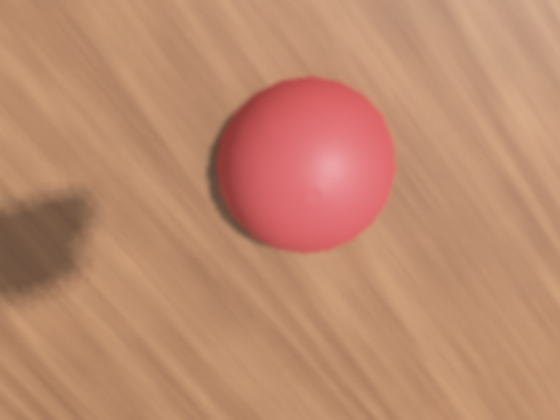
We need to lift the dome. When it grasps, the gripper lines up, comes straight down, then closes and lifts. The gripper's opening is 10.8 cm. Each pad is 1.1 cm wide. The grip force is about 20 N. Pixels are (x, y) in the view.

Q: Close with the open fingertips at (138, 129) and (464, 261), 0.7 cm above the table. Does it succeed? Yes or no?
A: Yes
